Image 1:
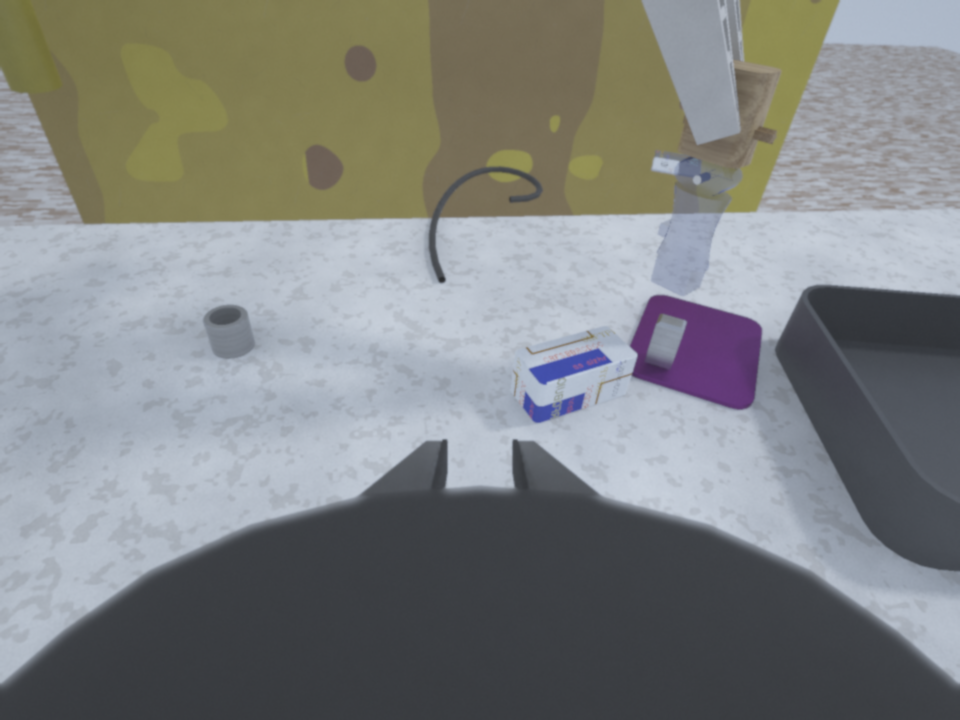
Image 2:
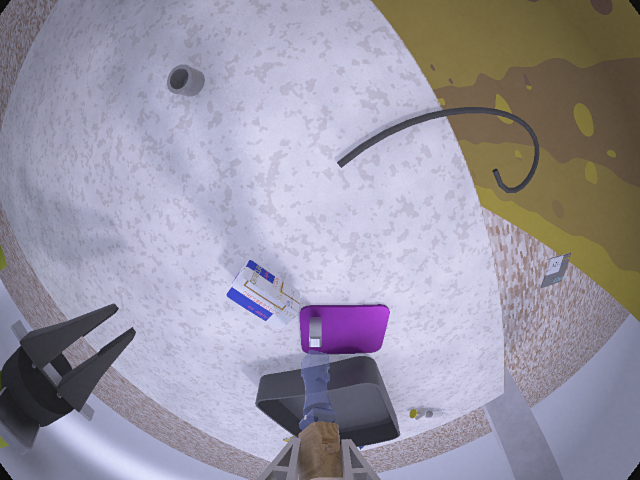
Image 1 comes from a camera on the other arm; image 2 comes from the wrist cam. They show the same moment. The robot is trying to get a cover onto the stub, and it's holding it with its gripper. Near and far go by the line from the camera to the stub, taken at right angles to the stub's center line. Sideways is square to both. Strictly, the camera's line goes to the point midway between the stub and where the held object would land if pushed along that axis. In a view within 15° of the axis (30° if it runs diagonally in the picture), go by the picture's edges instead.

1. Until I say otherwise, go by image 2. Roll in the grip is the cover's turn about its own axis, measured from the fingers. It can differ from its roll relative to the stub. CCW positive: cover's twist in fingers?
-24°
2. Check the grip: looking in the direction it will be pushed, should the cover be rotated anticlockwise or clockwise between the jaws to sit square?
It should be rotated anticlockwise between the jaws.
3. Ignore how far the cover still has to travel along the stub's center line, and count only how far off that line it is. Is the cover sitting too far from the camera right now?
No
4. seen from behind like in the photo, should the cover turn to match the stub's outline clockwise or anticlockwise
anticlockwise
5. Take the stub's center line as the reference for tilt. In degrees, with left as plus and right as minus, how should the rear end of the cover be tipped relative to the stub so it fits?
+3°
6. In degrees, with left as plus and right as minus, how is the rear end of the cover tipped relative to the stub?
-3°
